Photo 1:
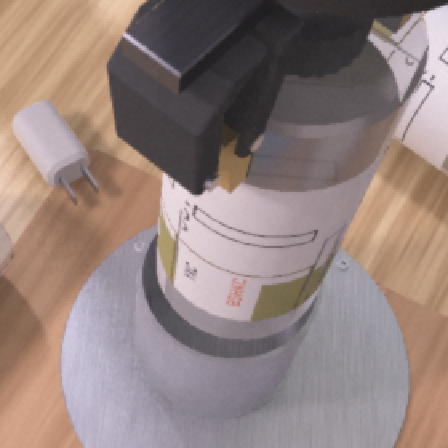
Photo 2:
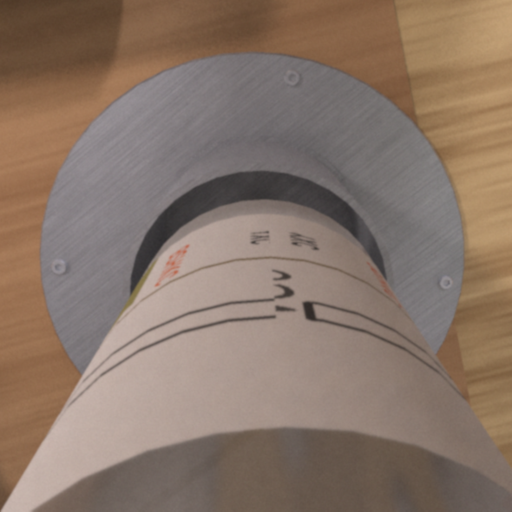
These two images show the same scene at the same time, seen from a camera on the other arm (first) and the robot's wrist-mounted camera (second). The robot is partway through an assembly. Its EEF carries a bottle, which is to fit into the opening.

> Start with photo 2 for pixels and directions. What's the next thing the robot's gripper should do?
It's lined up and straight, so guide it straight in.
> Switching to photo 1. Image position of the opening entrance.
[230, 277]
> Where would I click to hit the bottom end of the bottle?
[237, 266]
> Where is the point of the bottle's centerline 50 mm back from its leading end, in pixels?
[257, 195]
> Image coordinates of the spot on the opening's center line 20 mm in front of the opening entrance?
[236, 252]
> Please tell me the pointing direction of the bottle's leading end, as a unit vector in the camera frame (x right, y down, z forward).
[-0.01, 0.35, 0.94]
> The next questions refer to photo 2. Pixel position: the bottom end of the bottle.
[263, 319]
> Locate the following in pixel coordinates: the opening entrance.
[261, 298]
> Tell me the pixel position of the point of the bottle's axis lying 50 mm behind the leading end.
[267, 426]
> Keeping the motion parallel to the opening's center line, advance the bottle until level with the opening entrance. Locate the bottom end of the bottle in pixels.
[263, 304]
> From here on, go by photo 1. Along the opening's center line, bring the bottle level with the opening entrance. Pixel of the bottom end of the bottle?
[234, 279]
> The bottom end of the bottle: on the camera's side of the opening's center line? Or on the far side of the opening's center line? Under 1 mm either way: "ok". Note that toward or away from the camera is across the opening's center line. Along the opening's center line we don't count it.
ok
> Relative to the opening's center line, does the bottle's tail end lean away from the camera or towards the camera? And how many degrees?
0°
